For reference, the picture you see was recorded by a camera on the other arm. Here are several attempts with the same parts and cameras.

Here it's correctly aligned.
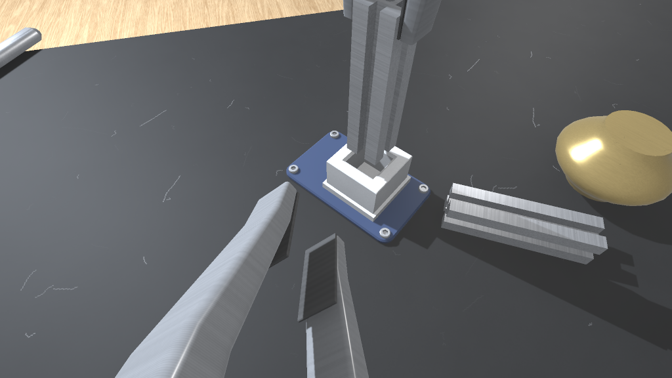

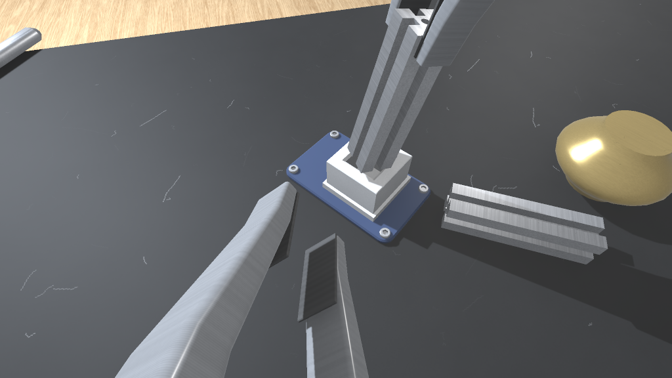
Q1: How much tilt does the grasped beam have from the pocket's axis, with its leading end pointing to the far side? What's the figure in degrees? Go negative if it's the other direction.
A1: -4
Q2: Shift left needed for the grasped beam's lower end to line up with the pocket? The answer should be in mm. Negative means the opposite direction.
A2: -0.5
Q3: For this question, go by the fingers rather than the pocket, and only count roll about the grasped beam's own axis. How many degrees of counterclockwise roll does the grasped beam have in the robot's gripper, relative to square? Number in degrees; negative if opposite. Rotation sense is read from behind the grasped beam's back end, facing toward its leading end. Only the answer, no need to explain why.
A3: 0
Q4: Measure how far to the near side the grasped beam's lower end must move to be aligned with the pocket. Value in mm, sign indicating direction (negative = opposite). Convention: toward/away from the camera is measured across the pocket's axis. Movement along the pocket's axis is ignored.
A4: -1.7
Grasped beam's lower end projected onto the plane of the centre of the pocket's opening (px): [368, 160]
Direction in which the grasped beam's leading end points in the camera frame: [-0.21, 0.60, 0.77]
